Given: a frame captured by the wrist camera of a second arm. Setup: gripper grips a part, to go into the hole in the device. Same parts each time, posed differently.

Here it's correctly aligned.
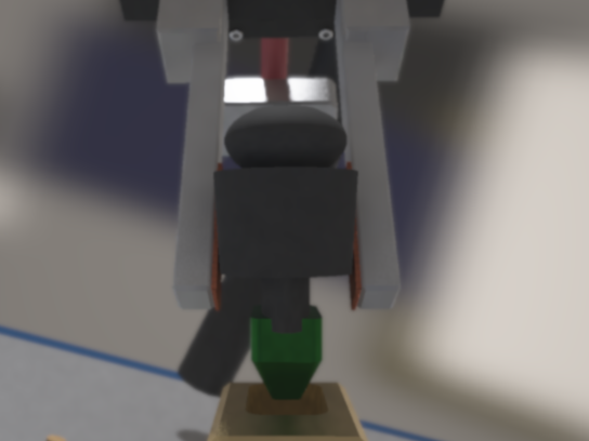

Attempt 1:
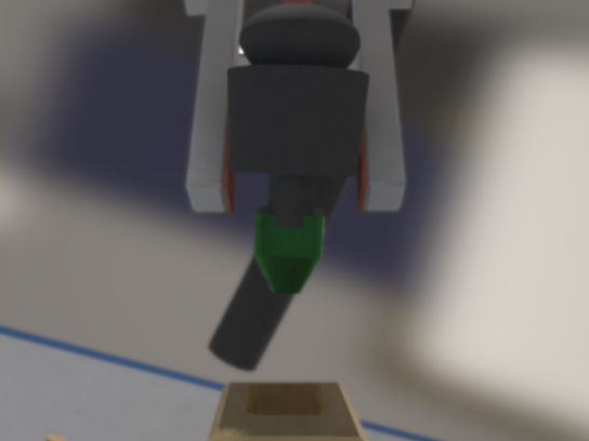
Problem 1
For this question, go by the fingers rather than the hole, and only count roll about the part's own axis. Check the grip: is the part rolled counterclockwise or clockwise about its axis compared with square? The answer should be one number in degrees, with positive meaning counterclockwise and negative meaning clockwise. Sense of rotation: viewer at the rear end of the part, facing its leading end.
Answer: 0
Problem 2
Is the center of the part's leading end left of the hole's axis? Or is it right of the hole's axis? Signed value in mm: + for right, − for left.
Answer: 0.4
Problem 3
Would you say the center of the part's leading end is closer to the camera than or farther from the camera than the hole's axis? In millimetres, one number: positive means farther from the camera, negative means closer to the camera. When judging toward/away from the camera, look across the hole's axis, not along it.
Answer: 9.5
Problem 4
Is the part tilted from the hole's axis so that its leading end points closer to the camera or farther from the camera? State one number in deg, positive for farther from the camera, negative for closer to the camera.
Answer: 6
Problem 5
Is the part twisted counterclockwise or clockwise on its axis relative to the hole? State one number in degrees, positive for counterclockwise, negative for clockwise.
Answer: -3
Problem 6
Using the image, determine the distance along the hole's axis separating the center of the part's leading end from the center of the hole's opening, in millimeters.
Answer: 28.1

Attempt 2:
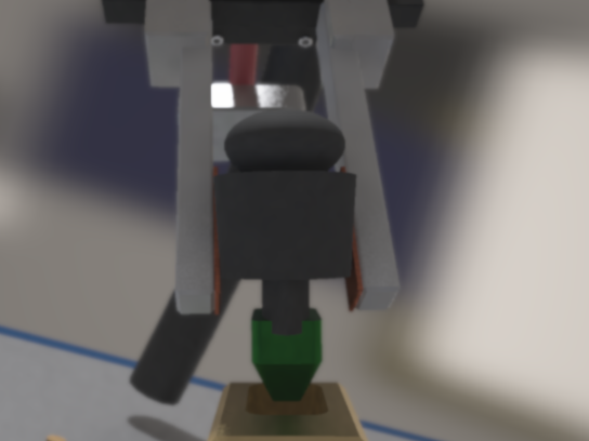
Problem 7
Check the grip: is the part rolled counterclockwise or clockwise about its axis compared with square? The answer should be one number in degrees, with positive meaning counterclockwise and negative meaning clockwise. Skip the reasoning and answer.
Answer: -6
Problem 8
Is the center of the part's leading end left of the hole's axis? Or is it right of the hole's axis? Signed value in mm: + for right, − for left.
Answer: 0.1
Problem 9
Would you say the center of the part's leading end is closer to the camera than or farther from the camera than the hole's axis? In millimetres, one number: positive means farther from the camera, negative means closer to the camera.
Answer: 1.4
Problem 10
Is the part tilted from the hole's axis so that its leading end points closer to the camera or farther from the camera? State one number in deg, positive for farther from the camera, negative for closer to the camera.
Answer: -1
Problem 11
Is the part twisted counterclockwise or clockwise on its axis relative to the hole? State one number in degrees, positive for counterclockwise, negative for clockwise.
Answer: 0
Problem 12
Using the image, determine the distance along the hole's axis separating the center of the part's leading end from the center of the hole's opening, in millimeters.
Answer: 0.2

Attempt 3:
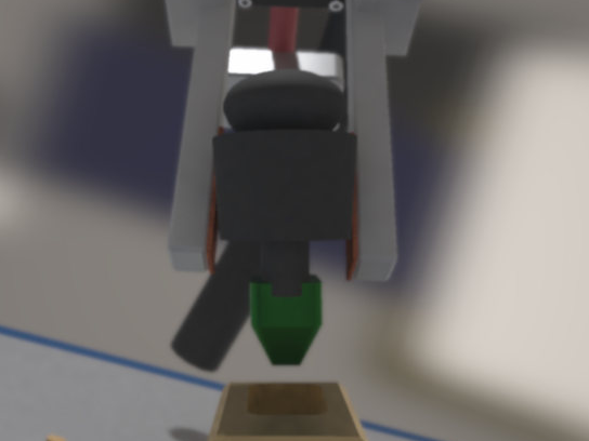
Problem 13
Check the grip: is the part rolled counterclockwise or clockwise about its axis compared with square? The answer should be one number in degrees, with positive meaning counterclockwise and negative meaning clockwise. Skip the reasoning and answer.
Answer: 0
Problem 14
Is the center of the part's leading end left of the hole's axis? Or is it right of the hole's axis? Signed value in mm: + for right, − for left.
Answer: 0.0
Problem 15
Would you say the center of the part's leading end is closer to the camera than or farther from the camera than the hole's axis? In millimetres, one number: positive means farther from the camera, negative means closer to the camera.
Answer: 0.0
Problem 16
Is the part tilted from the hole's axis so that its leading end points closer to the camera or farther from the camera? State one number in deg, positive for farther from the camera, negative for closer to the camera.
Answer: 0
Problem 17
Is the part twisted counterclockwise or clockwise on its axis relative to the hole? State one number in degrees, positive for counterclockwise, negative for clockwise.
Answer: 0
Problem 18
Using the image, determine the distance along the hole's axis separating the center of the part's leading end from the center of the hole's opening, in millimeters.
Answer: 9.9

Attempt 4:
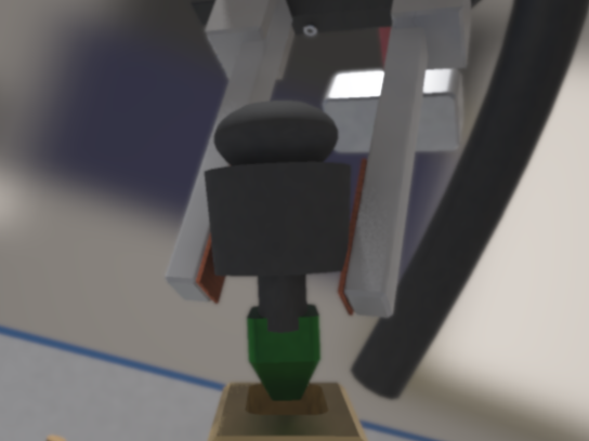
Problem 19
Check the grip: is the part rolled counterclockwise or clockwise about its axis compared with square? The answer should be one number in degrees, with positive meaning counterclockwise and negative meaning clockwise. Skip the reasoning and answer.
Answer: 20
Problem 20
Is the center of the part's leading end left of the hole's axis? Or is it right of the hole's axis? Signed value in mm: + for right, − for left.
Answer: 0.1
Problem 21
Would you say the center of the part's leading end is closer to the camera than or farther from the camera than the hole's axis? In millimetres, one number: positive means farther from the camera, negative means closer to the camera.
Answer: -3.2
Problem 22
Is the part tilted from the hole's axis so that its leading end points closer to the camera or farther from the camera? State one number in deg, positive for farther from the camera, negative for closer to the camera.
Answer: -1
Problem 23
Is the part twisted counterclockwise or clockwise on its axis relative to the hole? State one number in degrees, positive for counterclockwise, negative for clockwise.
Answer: -1
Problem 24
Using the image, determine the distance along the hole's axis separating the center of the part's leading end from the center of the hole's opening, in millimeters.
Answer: 1.7

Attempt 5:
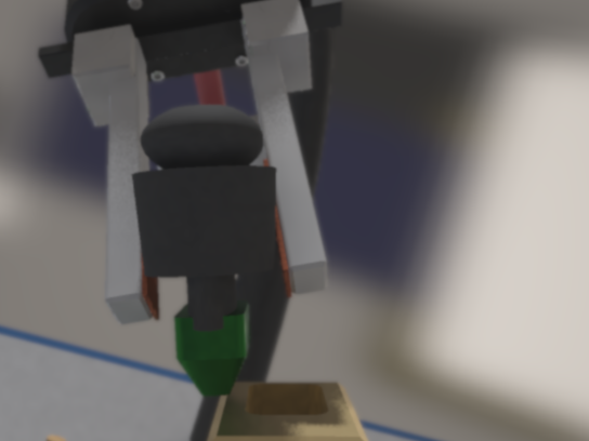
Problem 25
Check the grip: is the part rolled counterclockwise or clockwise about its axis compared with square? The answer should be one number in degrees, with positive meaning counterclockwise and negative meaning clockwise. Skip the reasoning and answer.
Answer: -1
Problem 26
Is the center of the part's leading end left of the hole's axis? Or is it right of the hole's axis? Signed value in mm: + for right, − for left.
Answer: -18.3
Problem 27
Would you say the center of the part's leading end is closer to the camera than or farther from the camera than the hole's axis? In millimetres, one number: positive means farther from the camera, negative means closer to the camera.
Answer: 2.4
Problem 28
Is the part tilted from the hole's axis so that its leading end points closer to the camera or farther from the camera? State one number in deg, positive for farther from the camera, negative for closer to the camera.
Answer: 1
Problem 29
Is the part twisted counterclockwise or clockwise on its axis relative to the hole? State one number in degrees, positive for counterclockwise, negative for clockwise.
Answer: 0
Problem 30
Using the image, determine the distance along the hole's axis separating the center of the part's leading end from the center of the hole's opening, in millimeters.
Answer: 1.7

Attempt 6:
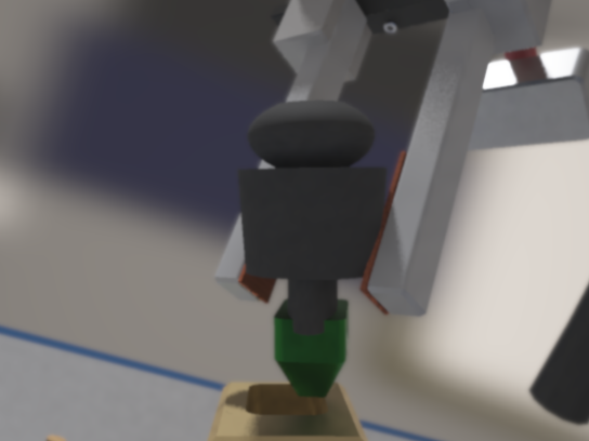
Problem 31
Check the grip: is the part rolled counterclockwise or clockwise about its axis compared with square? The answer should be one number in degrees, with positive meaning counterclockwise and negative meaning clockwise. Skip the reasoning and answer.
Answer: 31
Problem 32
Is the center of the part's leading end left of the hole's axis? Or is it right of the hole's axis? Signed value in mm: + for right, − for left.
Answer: 7.3
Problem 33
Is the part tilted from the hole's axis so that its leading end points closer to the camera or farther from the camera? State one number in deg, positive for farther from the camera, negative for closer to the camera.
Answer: 4
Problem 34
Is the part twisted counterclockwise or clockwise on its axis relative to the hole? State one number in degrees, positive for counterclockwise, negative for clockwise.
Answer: -8
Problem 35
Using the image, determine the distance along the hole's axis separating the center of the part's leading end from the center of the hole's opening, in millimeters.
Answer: 2.2

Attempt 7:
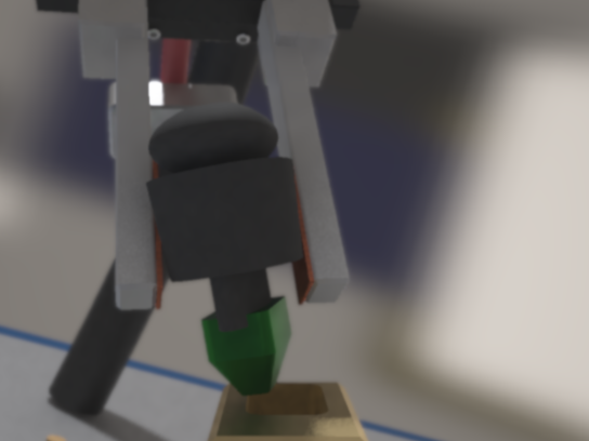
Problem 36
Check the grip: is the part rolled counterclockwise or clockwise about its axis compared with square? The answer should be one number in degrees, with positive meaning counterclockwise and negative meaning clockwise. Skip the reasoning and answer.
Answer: -25
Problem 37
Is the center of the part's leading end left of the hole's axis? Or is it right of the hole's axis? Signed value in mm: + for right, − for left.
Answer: -7.0
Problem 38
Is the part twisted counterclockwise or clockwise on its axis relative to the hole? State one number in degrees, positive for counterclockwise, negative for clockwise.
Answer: -12
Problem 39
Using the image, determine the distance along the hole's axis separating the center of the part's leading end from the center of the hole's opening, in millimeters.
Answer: 2.5
